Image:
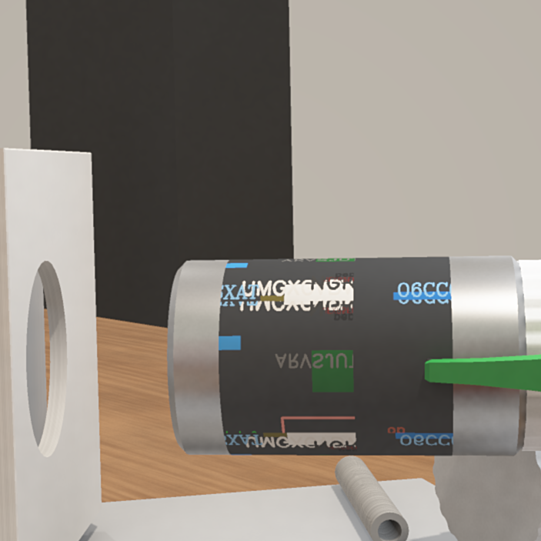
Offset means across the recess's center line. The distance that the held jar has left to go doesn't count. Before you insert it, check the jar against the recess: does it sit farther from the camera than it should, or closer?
Closer

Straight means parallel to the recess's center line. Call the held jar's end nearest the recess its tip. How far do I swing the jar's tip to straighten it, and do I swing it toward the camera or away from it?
3°, toward the camera

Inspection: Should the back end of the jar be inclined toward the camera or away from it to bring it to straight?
The back end should be inclined 3° away from the camera.
